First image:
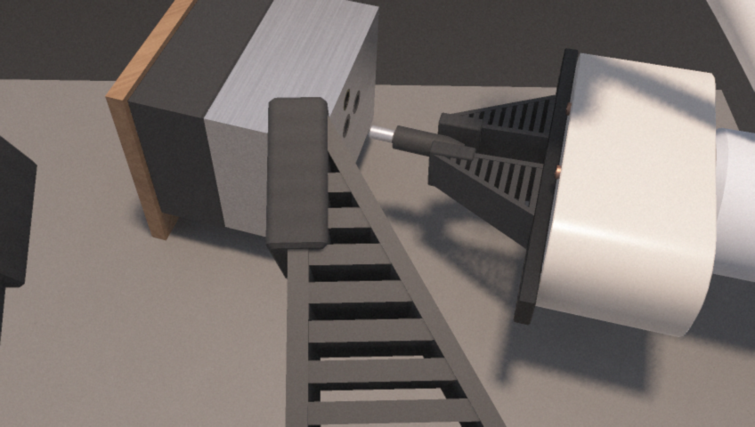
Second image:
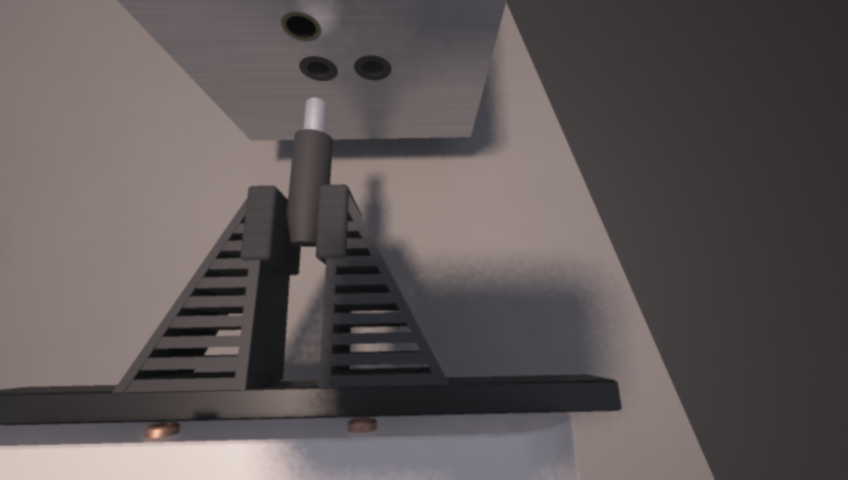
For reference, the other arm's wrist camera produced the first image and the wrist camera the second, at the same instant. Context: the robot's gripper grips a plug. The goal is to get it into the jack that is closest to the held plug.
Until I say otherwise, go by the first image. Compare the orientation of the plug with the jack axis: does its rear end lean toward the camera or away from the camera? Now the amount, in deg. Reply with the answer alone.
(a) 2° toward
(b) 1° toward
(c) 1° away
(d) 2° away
a
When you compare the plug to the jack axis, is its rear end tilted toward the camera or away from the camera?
Toward
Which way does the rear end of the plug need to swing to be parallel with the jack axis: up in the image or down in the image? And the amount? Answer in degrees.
0°
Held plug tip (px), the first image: (369, 131)
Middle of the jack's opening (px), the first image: (346, 125)
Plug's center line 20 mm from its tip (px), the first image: (417, 141)
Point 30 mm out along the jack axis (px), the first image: (417, 141)
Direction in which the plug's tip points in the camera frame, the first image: [-0.96, -0.23, 0.18]
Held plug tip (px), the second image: (317, 101)
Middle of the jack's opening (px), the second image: (318, 69)
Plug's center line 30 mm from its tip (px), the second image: (308, 208)
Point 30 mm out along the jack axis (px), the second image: (314, 172)
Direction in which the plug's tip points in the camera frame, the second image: [0.00, -0.97, 0.24]
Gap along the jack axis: 10 mm
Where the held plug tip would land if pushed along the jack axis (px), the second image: (318, 69)
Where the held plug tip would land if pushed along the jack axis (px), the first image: (346, 125)
